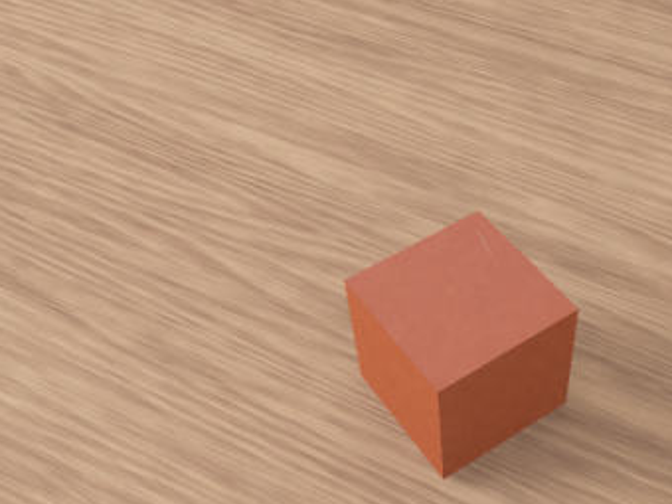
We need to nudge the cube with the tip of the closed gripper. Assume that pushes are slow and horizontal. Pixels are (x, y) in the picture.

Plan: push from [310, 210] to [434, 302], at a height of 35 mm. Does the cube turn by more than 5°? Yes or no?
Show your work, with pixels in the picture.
In the picture, it goes mostly right.
The center of mass is at [460, 344]. Projected to the push's height, it's at [460, 321].
The push's line passes through the center of mass.
Pushing right, through the center of mass, slides it with almost no turn.
Answer: No
